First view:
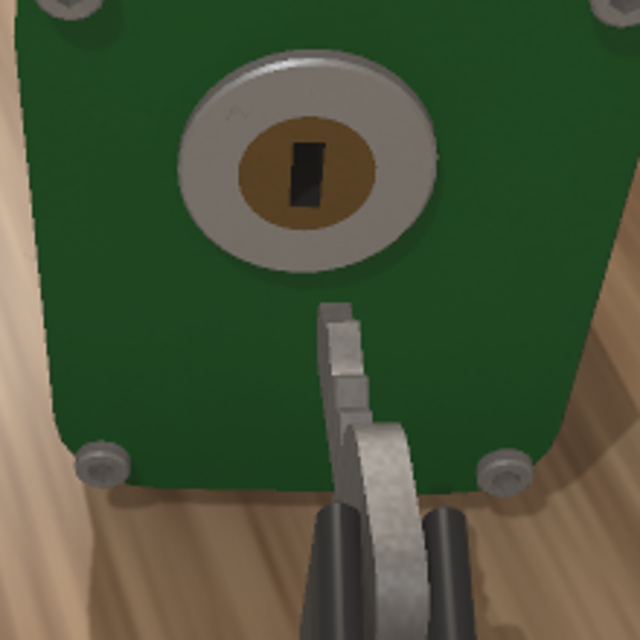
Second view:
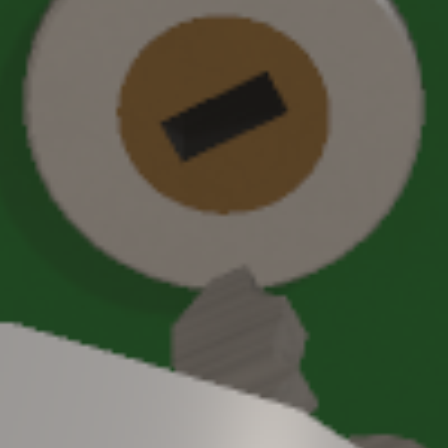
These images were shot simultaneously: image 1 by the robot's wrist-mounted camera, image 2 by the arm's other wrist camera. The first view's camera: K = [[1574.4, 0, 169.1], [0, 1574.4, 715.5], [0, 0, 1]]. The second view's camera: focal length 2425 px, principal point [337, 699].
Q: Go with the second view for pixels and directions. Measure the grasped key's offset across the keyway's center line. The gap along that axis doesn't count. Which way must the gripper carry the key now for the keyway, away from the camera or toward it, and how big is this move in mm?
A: Toward the camera, 1.9 mm.

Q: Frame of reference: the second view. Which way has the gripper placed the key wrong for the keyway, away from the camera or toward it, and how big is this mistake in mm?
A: Away from the camera, 1.9 mm.

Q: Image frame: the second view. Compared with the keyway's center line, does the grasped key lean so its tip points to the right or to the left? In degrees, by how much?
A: Left, 2°

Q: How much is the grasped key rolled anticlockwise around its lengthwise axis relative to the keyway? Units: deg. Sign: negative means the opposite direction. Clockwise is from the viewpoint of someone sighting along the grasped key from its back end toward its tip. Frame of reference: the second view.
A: -1

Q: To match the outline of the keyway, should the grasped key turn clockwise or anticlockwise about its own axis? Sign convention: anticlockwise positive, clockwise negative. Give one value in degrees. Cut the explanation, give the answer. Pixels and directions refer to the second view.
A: 1

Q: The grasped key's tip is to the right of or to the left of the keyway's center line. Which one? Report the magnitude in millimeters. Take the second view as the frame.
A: Right, 1.1 mm

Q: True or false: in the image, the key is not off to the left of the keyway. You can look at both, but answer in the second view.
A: True
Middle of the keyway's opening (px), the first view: [306, 175]
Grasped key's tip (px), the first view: [333, 311]
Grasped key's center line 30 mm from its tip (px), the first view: [372, 578]
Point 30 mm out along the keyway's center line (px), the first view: [310, 405]
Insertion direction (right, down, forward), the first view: [0.04, -0.84, 0.53]
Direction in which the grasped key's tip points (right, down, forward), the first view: [-0.05, -0.84, 0.53]
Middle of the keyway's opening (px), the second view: [224, 117]
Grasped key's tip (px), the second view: [239, 290]
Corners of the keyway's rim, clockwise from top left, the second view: [158, 122], [266, 70], [289, 111], [182, 162]
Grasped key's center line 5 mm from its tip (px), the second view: [243, 340]
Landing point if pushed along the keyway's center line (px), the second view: [240, 146]
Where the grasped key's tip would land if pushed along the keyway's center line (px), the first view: [329, 175]
